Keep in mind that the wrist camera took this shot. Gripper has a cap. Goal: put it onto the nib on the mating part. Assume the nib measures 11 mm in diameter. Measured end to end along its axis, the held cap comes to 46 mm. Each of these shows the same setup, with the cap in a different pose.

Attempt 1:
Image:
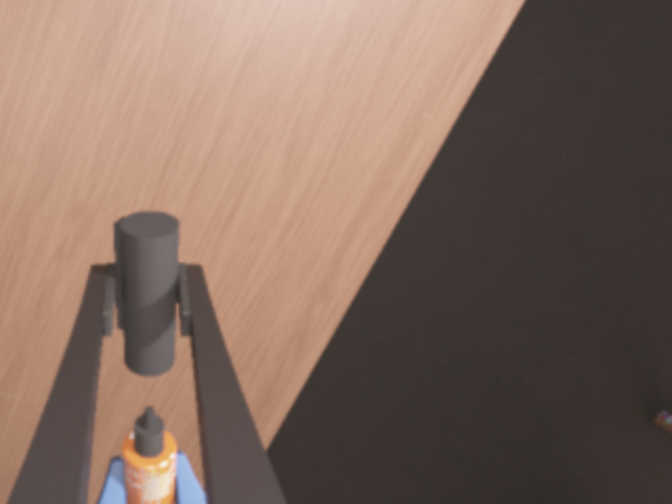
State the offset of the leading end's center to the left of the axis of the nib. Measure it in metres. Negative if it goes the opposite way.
0.0000
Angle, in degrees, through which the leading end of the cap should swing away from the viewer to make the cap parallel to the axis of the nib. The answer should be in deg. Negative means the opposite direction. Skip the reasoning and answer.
0
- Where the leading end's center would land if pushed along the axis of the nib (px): x=149, y=409

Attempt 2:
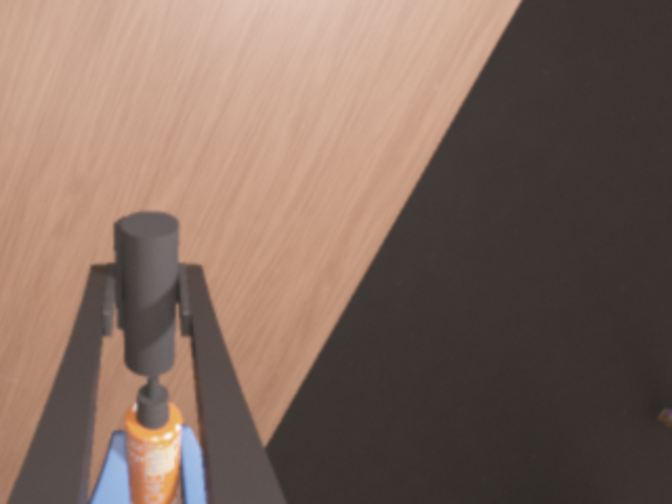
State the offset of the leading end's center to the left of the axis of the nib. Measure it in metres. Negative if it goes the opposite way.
0.0012
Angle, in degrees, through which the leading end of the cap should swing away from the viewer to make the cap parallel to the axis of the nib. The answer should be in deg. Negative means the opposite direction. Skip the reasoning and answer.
0
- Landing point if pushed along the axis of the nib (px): x=149, y=373

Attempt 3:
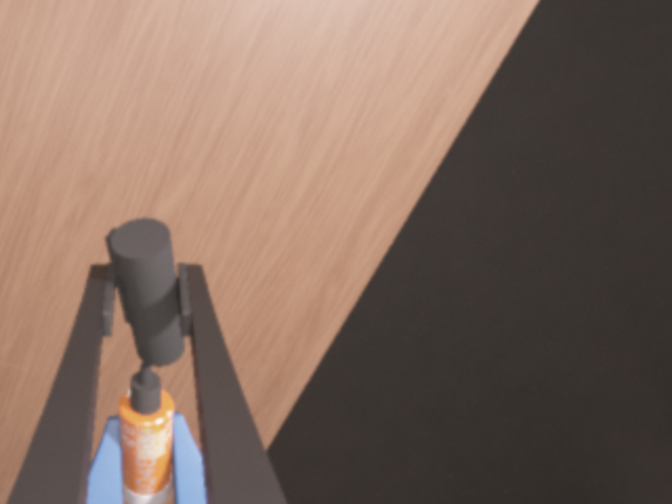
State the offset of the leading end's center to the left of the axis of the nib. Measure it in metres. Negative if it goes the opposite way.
-0.0047
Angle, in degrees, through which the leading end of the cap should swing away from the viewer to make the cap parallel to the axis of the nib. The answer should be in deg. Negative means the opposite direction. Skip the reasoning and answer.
-13
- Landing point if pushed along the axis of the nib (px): x=160, y=363

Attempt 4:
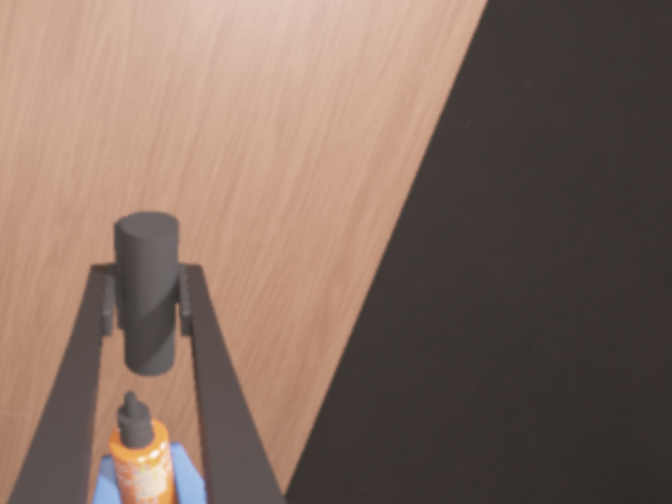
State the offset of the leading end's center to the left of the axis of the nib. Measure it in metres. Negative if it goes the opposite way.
-0.0076
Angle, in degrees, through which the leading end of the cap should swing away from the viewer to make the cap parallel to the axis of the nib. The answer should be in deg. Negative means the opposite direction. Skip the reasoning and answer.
-4
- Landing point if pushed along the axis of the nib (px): x=151, y=372

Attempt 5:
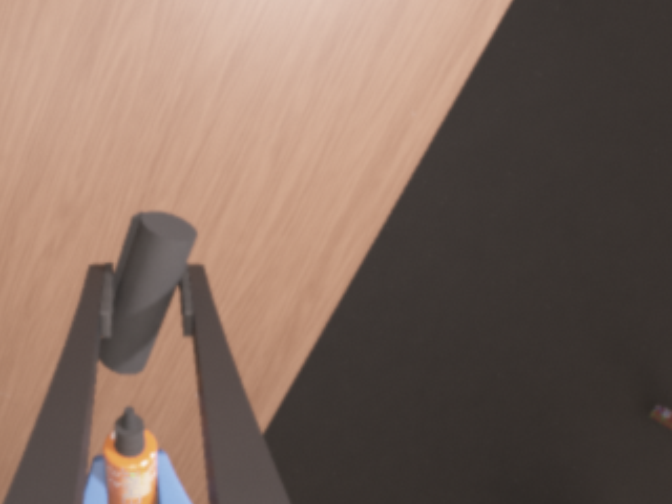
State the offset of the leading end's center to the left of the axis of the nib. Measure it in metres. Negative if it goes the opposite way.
0.0019
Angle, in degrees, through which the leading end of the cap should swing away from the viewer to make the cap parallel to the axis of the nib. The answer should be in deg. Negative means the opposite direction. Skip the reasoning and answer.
1
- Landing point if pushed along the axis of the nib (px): x=123, y=414

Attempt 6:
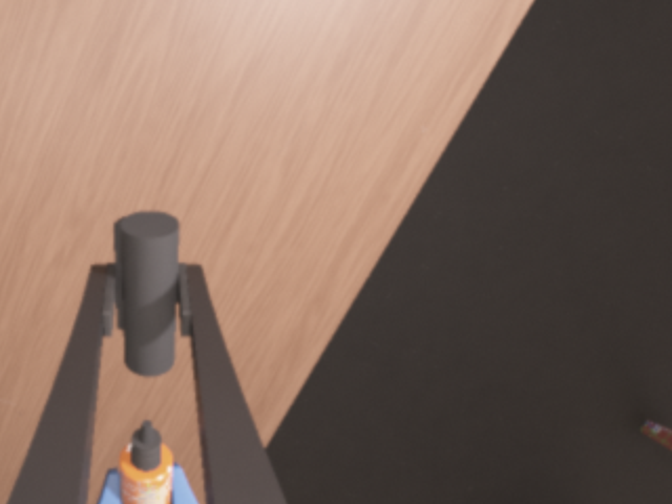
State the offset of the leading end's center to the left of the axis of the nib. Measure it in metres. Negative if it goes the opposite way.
-0.0001
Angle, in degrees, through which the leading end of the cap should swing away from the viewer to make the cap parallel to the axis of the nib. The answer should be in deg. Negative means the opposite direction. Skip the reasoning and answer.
0
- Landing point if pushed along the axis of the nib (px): x=147, y=419

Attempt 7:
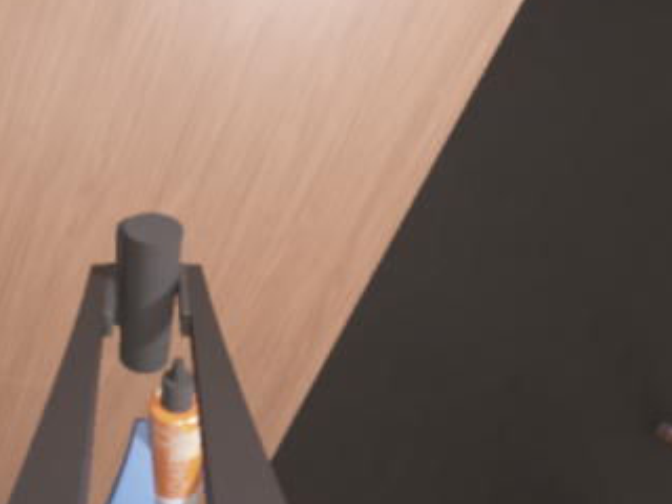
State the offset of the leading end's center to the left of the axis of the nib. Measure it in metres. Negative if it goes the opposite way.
0.0107
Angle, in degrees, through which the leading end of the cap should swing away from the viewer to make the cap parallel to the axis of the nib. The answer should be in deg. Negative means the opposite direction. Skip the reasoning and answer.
-6
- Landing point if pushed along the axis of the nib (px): x=143, y=359

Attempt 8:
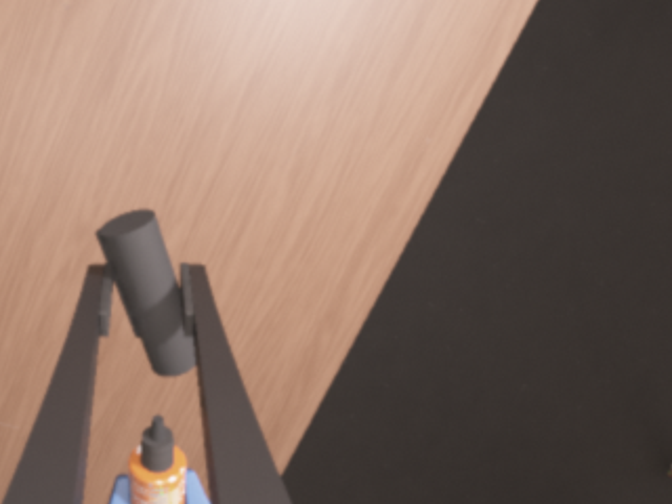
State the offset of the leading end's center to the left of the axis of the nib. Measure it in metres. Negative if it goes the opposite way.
-0.0050
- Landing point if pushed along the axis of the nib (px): x=174, y=408
